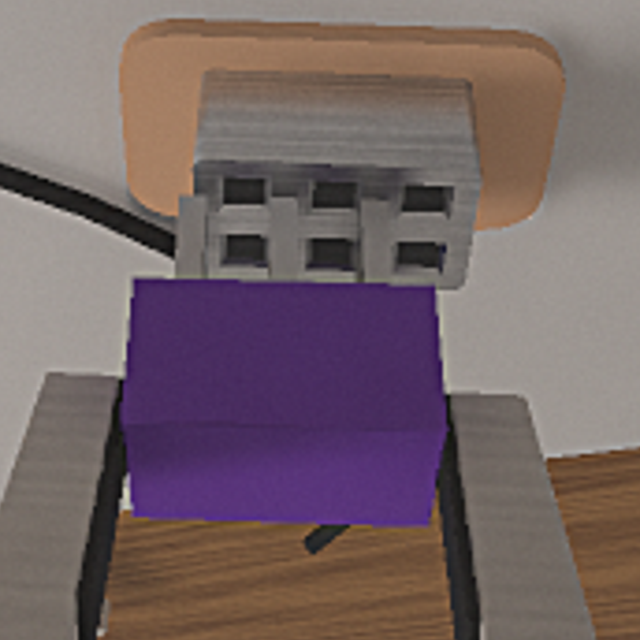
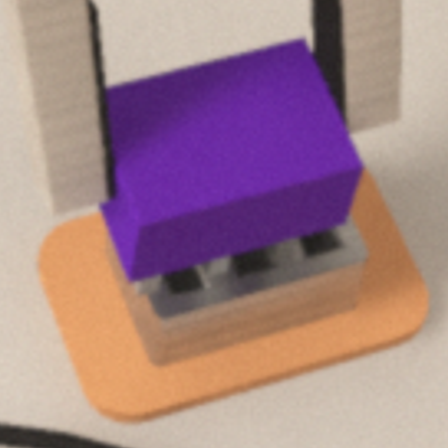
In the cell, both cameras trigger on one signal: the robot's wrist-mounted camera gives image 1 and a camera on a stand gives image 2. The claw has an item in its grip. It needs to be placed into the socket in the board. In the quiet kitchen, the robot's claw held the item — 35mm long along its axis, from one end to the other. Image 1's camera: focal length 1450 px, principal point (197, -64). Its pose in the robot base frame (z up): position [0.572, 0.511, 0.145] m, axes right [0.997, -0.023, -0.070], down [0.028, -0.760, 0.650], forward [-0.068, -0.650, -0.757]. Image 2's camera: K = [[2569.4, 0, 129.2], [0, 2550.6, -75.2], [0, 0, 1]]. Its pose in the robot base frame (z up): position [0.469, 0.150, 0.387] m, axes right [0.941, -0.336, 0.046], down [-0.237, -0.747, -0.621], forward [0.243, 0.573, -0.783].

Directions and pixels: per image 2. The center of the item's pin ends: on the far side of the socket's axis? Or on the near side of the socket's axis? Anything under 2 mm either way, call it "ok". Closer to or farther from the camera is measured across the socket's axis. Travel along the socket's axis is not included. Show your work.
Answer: Image 2: leading end at (200, 234), socket at (237, 225)
Image 1: leading end at (282, 231), socket at (333, 227)
Let g be the gap along the axis, d the offset away from image 2's camera, and s the offset to the right in image 2
s ≈ -6.0 mm
In image 2 it looks -2.4 mm out along the axis: 0.53 g + 0.85 d + 0.01 s = -2.4
In image 1 it looks 0.7 mm out along the axis: 0.79 g - 0.54 d + 0.31 s = 0.7
Solving: g = 1.0 mm, d = -3.3 mm
Answer: near side
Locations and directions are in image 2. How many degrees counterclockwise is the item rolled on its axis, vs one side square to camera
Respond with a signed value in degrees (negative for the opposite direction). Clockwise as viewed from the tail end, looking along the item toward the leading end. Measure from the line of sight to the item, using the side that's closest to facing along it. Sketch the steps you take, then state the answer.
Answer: Across its leading end, its midline runs from (122, 255) to (276, 213)
Square to the camera, that would run from (119, 215) to (281, 253)
So it's rolled about 32° counterclockwise
Answer: 32
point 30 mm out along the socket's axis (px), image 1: (333, 426)
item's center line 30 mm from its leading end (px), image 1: (281, 439)
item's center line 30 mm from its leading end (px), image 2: (221, 143)
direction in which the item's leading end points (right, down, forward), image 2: [-0.09, 0.58, 0.81]
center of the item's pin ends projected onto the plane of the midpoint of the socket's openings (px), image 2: (199, 237)
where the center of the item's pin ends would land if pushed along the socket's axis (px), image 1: (282, 226)
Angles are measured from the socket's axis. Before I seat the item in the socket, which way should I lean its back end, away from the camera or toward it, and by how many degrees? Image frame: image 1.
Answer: Toward the camera, by 4 degrees.
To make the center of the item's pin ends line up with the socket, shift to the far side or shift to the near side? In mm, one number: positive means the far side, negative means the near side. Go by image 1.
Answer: -0.1
